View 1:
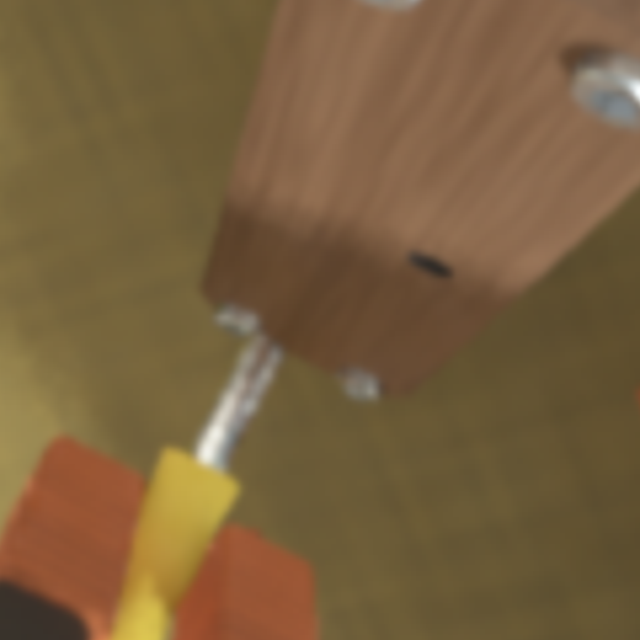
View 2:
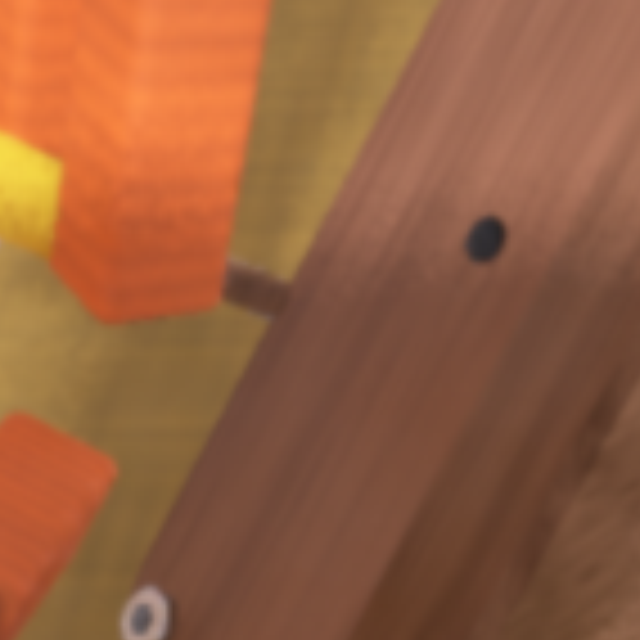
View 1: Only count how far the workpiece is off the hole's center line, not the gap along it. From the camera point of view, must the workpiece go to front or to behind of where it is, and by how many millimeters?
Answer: To front, 12.8 mm

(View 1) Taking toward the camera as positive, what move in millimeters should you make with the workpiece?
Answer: 12.8 mm

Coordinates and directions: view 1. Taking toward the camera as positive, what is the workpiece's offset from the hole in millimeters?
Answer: -12.8 mm

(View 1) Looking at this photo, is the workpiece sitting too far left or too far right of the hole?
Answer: It's sitting too far left.
